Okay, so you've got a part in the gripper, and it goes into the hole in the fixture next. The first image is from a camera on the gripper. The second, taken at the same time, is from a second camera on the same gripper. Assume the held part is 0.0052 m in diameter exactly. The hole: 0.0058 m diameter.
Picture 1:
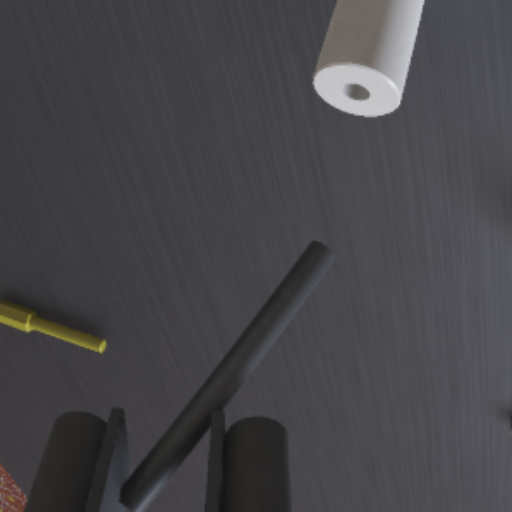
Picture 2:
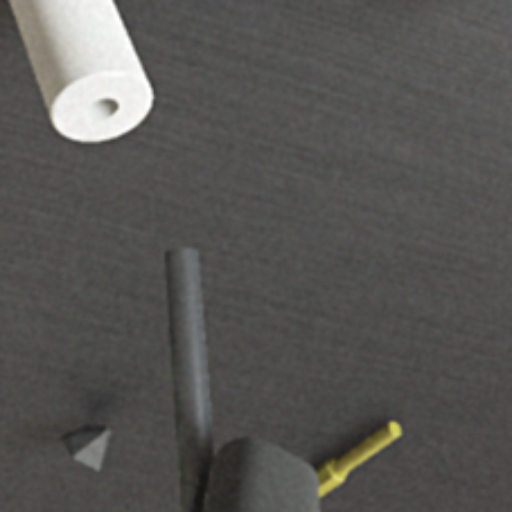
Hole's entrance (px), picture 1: (355, 92)
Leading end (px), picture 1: (322, 250)
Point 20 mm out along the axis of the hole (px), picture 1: (329, 183)
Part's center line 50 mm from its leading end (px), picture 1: (145, 483)
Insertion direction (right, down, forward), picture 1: [0.30, -0.86, 0.42]
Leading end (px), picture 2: (181, 253)
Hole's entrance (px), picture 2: (103, 109)
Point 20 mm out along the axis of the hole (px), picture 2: (139, 200)
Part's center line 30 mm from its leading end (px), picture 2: (195, 451)
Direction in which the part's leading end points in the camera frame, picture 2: [-0.13, -0.93, 0.34]
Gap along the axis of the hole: 0.032 m
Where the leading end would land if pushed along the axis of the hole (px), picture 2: (120, 103)
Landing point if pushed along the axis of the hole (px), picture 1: (365, 100)

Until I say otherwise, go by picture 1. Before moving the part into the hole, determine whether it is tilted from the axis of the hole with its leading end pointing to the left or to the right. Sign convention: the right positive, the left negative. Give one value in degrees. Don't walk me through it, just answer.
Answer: 18.2

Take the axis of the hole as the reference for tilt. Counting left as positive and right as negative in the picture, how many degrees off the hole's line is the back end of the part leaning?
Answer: 18.2°

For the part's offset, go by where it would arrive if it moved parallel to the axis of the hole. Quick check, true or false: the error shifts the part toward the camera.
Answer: False

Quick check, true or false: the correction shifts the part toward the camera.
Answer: True

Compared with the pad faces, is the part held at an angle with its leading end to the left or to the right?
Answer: Right

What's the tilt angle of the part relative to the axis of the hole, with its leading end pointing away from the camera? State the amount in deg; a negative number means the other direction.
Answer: 4.7

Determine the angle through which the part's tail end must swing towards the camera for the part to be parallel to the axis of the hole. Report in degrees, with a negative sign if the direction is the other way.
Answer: -4.7
